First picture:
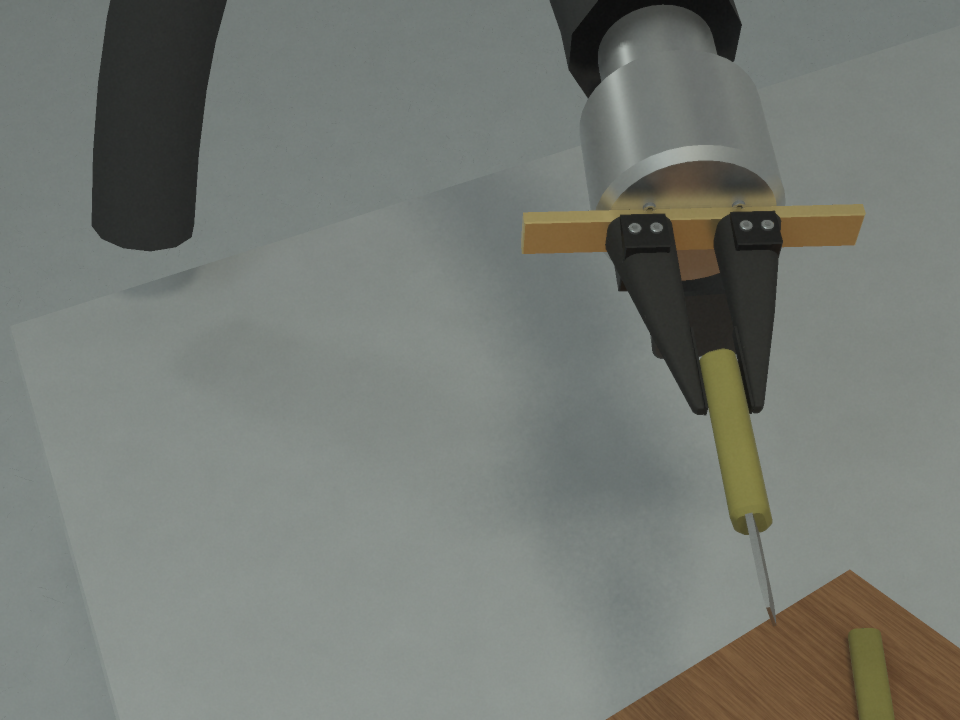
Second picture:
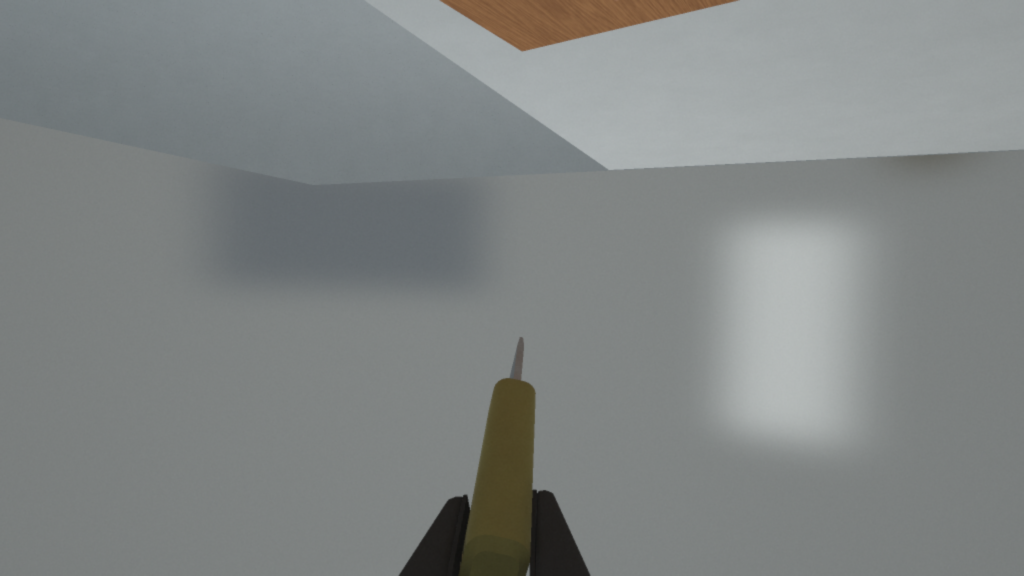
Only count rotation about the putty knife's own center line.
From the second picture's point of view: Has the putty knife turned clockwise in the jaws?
Yes
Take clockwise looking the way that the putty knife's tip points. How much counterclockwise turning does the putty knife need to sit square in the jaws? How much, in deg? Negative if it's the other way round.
19.8
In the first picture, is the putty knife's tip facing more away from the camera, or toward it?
Toward
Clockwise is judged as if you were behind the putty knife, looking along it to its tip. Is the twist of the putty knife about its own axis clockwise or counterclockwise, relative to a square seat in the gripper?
Clockwise
